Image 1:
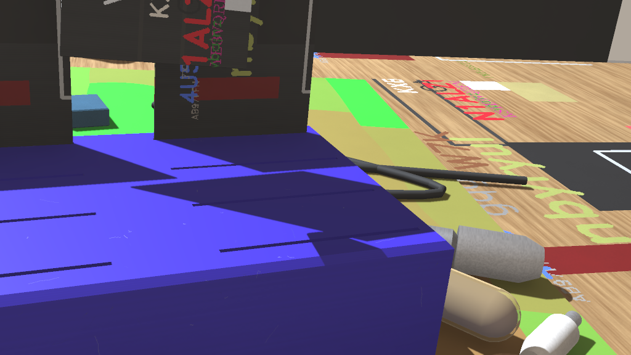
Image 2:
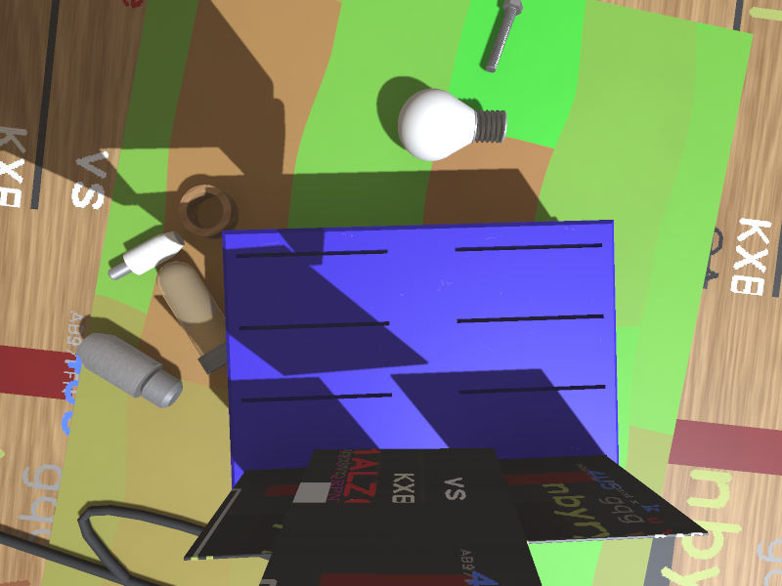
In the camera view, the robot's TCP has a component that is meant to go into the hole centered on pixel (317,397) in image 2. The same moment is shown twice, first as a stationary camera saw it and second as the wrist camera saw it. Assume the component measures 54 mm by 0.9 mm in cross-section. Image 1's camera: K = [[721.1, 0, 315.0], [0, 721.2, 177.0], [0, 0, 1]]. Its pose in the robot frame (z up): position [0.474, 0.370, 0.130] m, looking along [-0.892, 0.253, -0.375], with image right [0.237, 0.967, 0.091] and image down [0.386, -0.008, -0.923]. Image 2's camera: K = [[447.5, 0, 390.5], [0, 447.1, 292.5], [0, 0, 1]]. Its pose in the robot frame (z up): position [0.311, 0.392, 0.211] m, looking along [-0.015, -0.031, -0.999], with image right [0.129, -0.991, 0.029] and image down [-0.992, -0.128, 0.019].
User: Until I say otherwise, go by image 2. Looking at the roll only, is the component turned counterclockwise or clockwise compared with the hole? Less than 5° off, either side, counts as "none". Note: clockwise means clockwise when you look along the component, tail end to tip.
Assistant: none

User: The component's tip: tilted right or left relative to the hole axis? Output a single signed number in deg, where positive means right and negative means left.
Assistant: +2.6

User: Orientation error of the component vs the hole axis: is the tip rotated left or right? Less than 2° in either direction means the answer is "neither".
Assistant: Right

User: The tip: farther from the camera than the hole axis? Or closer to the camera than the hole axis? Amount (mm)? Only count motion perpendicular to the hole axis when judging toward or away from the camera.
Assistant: Farther, 3.6 mm

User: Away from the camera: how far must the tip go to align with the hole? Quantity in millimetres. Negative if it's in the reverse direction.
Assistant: -3.6

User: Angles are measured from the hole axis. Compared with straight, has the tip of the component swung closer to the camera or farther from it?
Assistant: closer

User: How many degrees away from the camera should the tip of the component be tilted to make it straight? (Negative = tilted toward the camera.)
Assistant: 9.9°

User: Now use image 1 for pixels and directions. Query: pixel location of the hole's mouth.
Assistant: (258, 163)

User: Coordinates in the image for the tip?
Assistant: (157, 63)

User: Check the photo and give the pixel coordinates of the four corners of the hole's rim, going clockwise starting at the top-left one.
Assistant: (173, 167), (333, 157), (335, 159), (174, 169)

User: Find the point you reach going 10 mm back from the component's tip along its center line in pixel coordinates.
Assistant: (159, 28)

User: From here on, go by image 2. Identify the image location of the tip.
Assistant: (403, 449)

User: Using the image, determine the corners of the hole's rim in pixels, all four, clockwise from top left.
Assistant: (243, 398), (389, 392), (389, 396), (244, 402)

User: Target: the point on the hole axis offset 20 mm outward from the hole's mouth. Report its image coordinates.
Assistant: (308, 413)

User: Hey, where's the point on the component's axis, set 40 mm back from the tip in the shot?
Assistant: (400, 548)

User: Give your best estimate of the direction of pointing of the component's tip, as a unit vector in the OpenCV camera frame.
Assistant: [0.04, -0.18, 0.98]

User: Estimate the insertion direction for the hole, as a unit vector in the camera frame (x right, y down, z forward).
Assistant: [-0.03, -0.02, 1.00]

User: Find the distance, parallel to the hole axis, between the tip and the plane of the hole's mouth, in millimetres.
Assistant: 29.7 mm

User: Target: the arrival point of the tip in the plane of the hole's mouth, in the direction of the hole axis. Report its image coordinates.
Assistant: (398, 419)

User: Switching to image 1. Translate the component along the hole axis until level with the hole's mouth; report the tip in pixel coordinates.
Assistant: (156, 158)

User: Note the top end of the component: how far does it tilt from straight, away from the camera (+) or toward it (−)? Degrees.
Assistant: 10.1°

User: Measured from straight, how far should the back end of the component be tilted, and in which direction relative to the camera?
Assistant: 10.1°, toward the camera
